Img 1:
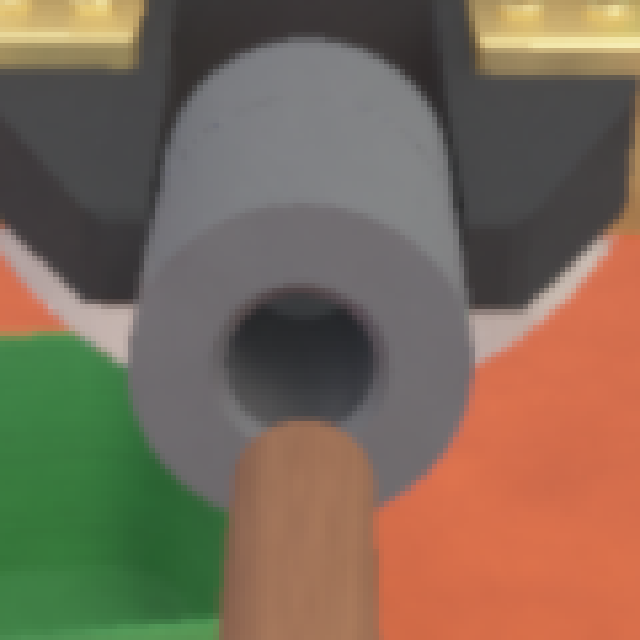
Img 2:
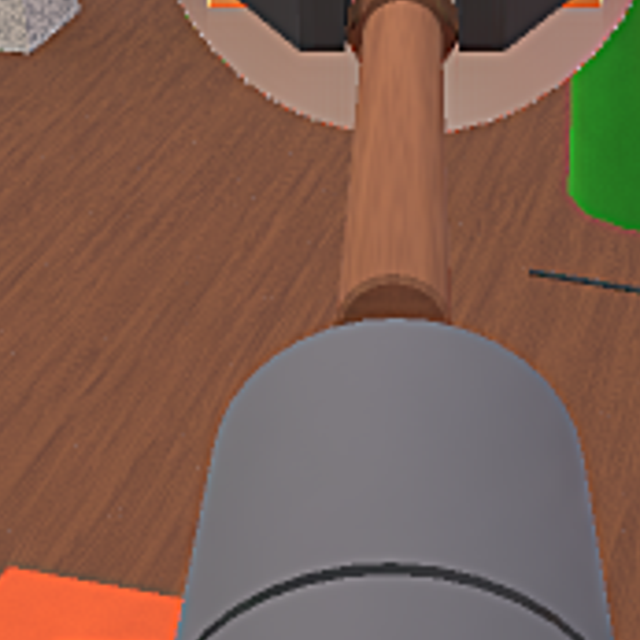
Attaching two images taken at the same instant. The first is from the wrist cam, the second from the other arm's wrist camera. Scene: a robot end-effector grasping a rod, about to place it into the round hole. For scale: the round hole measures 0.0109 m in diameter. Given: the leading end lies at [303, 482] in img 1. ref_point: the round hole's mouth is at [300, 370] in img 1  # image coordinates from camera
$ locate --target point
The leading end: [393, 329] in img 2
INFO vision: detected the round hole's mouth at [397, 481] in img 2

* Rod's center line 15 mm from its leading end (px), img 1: [300, 592]
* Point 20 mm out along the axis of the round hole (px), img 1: [296, 492]
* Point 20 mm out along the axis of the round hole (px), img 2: [399, 334]
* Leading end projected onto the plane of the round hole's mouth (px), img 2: [390, 474]
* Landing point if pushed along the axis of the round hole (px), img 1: [306, 363]
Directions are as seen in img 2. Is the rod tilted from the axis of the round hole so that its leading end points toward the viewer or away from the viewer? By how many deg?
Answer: 0°
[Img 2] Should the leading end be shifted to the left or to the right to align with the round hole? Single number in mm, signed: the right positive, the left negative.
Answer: +0.5
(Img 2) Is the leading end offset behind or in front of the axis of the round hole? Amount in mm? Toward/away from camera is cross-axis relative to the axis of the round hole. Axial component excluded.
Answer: In front, 0.6 mm
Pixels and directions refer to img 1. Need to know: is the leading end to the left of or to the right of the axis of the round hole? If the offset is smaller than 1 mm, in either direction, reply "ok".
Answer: ok
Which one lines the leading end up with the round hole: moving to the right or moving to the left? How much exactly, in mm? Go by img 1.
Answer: Left, 0.5 mm
